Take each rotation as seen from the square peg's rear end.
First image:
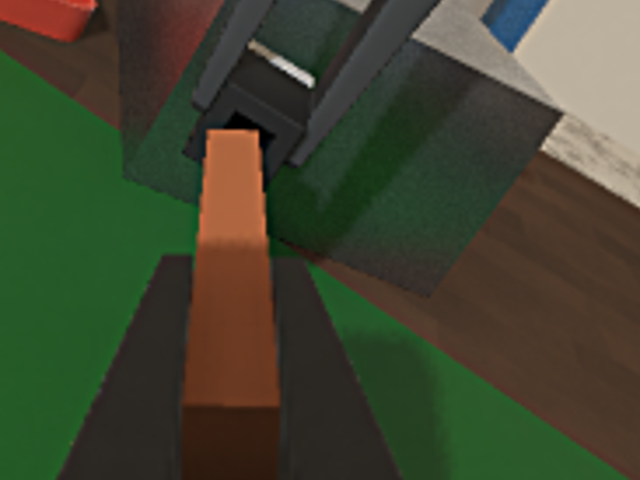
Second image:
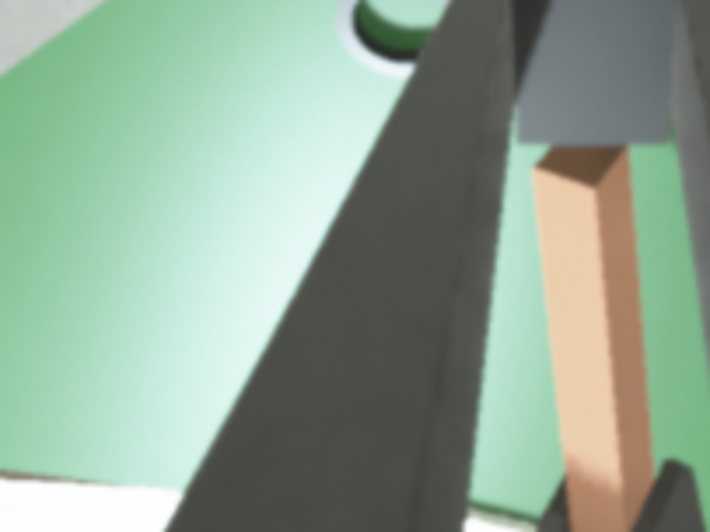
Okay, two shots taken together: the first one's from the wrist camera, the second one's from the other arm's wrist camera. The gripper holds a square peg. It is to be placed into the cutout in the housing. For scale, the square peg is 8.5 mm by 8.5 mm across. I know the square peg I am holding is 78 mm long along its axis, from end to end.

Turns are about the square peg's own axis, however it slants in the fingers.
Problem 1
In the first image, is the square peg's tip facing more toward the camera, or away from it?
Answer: away
